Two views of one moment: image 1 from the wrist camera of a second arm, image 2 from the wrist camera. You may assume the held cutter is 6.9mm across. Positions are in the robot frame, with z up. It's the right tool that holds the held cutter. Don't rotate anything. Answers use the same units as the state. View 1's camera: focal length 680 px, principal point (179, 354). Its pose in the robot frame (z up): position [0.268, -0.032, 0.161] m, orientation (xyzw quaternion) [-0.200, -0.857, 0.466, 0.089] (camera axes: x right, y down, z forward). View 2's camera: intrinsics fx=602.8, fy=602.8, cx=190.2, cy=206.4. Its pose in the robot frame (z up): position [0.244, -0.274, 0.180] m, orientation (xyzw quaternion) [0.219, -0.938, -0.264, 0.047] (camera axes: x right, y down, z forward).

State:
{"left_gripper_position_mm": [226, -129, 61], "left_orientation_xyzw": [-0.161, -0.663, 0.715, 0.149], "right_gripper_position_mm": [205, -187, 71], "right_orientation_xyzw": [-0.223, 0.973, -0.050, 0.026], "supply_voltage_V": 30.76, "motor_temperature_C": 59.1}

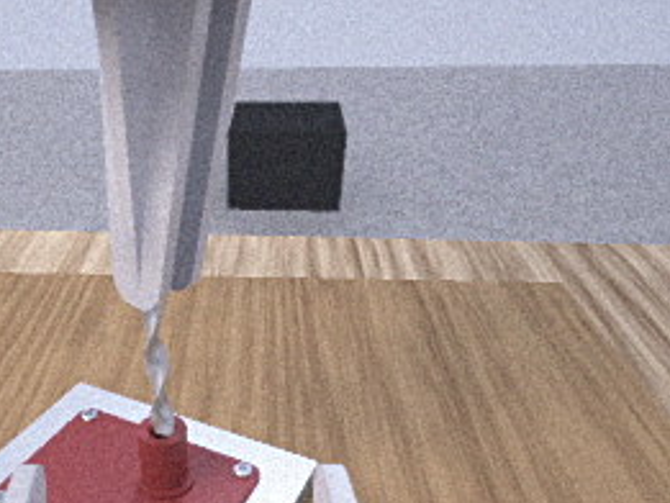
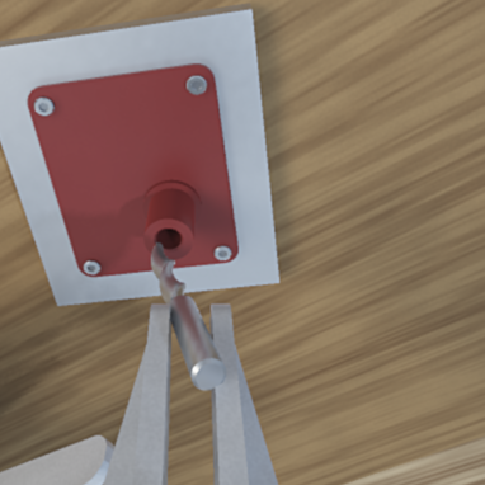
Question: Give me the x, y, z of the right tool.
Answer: [205, -187, 71]
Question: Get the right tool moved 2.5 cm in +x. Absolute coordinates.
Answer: [230, -187, 71]
